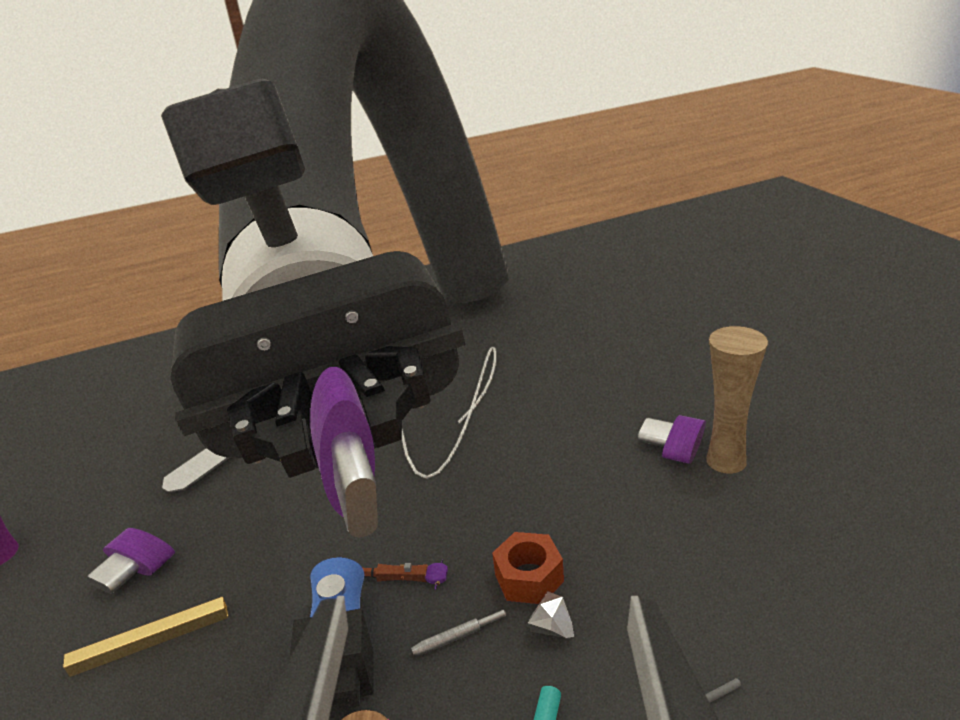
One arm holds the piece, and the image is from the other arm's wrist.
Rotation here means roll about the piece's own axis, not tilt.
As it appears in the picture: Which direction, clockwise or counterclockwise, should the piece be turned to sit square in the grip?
Counterclockwise
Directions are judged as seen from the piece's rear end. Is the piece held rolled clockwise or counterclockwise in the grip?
Counterclockwise
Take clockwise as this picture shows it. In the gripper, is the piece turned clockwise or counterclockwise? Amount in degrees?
12.3 deg clockwise
